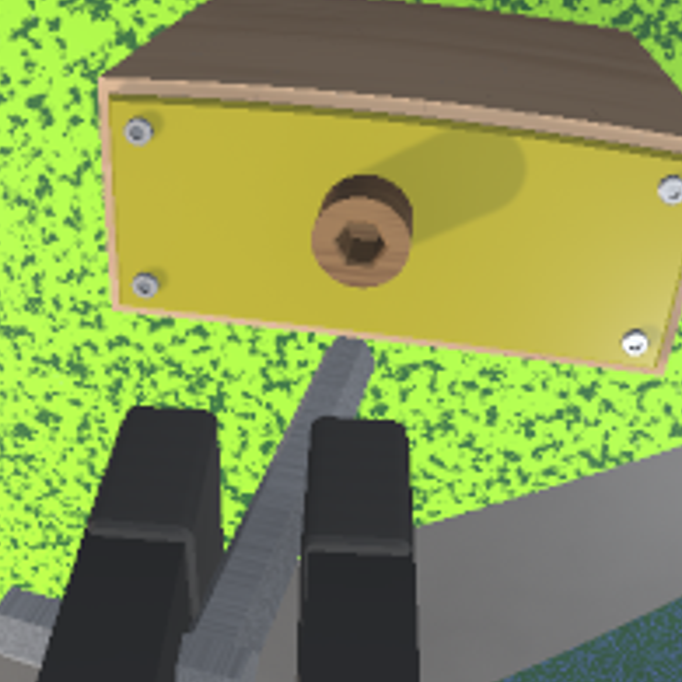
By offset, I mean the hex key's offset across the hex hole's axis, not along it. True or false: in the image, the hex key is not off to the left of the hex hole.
True

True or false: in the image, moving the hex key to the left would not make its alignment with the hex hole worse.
True

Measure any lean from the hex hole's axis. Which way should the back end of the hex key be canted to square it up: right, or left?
It should be canted right.

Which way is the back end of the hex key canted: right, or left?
It's canted left.

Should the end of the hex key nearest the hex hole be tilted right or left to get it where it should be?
left

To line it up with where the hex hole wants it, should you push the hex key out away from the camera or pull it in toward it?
Pull in

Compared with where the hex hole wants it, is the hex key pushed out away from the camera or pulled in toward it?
Pushed out
